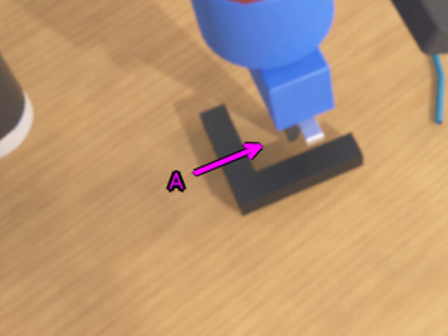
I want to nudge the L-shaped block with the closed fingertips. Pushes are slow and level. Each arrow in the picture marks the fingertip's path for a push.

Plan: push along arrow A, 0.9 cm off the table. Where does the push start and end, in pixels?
From (195, 172) to (259, 146)

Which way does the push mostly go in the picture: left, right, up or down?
right

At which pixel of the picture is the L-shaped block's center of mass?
(269, 163)

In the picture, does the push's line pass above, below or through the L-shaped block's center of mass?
Above it

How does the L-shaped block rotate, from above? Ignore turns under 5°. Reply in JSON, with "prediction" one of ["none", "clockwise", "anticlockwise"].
{"prediction": "clockwise"}
